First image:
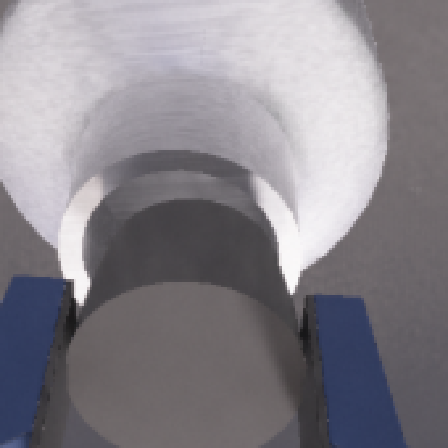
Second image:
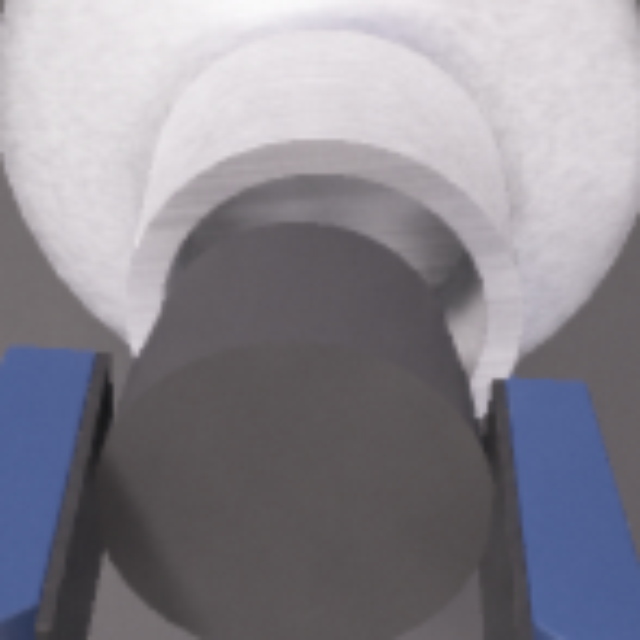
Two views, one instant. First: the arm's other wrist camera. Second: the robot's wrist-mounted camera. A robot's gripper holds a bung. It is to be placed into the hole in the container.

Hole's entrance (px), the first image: (181, 257)
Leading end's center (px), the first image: (193, 274)
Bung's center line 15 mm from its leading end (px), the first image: (189, 339)
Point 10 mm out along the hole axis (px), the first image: (179, 298)
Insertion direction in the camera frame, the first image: [-0.08, -0.65, 0.76]
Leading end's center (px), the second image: (305, 350)
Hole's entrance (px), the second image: (326, 321)
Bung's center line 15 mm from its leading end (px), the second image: (300, 449)
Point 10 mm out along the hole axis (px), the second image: (324, 382)
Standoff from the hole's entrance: 4.6 mm
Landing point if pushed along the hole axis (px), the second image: (306, 323)
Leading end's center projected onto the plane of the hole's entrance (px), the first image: (194, 256)
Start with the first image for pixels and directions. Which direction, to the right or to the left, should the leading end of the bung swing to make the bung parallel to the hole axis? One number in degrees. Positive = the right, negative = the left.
0
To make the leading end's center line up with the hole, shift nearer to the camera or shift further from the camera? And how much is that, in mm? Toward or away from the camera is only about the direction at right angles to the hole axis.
0.4 mm further
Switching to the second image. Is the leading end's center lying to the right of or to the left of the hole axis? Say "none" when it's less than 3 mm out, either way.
none
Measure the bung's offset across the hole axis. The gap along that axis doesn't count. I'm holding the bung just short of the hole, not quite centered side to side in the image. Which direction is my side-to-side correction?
Rightward.
